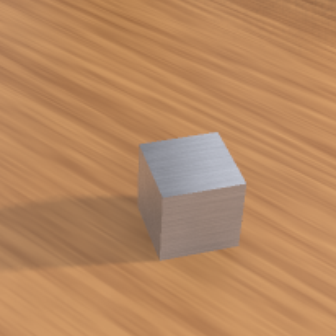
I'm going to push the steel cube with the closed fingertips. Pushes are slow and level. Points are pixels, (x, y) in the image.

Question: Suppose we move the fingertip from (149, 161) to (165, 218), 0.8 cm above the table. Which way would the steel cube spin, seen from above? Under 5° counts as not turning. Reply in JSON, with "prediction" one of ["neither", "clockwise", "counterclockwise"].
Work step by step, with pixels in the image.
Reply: In the image, it goes mostly down.
The center of mass is at (189, 195). Projected to the push's height, it's at (187, 213).
The push's line passes left of the center of mass.
Pushing down, left of the center of mass, turns it counterclockwise.
Answer: {"prediction": "counterclockwise"}
